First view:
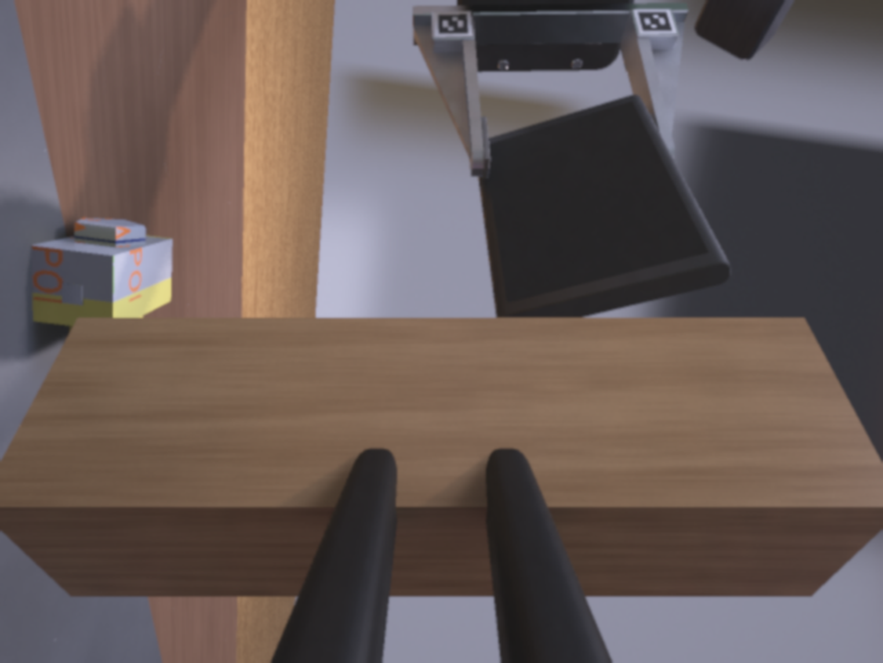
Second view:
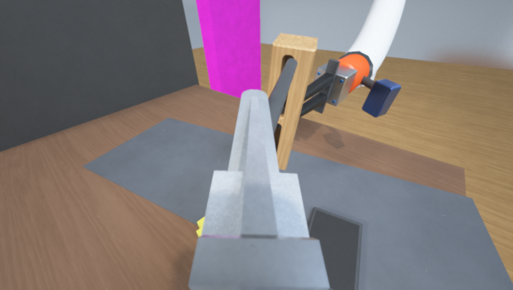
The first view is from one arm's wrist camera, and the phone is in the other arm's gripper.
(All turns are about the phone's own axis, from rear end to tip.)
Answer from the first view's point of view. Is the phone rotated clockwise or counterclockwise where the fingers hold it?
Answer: Counterclockwise
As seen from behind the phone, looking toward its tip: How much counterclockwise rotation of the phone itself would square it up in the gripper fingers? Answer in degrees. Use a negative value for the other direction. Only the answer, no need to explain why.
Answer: 18
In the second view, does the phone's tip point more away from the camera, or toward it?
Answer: Away
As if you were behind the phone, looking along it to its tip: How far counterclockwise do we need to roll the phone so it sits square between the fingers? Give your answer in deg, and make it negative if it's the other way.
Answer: 18
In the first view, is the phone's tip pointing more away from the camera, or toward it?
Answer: Toward
